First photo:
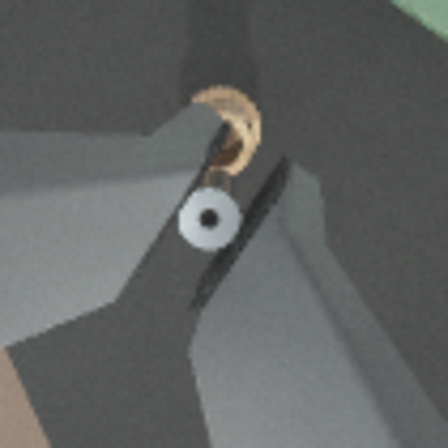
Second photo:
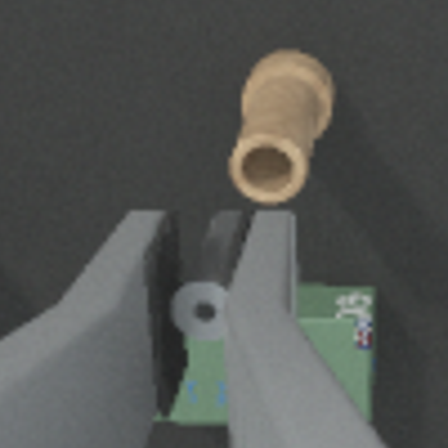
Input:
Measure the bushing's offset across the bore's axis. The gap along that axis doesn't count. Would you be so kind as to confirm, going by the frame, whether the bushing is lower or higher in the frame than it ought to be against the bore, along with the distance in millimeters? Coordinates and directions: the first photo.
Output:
Lower, 3.8 mm

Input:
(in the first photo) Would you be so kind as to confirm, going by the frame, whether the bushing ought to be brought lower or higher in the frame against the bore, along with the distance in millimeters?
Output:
Higher, 3.8 mm
